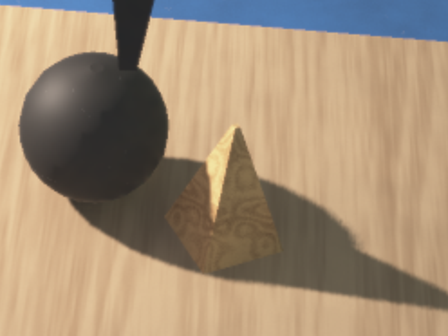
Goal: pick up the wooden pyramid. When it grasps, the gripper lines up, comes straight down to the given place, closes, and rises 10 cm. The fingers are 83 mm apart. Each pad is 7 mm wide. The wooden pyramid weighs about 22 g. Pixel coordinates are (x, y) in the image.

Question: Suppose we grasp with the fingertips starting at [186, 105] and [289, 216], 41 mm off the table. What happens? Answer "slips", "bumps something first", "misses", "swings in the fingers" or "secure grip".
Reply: secure grip
